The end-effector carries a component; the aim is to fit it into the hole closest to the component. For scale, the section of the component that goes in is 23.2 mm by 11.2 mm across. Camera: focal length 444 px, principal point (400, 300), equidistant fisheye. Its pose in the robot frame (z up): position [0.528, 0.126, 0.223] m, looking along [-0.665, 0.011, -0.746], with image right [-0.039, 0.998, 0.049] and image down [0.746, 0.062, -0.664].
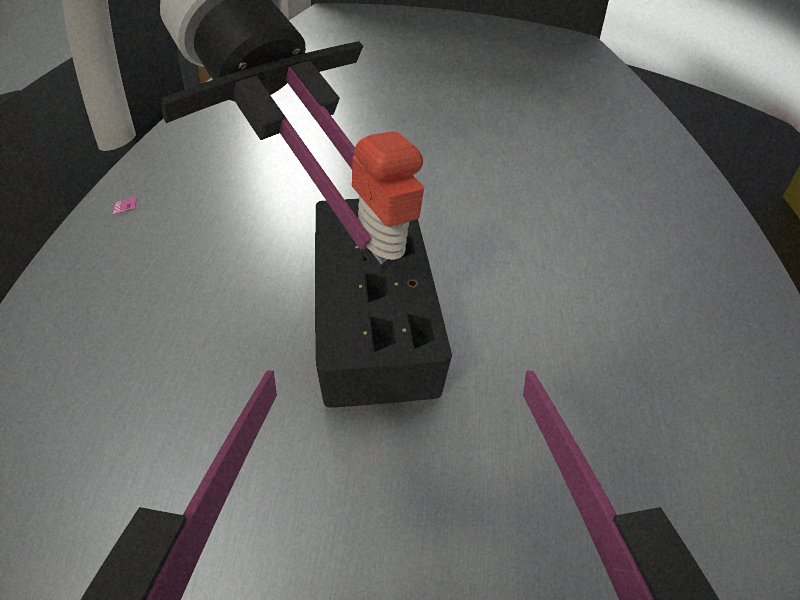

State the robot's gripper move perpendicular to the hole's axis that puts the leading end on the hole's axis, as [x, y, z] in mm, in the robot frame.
[-4.5, -1.0, 0.0]
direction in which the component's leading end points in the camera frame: [-0.10, 0.67, 0.73]
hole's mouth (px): (376, 285)

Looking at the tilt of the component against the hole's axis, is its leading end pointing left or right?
left

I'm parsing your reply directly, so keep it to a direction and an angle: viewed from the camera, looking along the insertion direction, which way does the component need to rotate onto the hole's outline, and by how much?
clockwise 22°

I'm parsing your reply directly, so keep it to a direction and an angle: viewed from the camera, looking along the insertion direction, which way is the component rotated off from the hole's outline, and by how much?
counterclockwise 22°

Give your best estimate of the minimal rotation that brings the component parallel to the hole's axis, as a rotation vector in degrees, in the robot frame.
[3, 1, 0]
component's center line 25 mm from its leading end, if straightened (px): (379, 226)

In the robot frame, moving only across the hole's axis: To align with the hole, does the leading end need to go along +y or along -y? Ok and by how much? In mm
1 mm -y
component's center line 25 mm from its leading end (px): (381, 226)

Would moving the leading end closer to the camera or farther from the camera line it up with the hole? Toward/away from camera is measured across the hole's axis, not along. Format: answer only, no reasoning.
farther

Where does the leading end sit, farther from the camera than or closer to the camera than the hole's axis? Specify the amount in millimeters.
5 mm closer
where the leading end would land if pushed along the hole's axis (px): (378, 291)

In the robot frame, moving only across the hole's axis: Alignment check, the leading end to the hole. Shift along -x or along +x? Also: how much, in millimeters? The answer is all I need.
5 mm -x
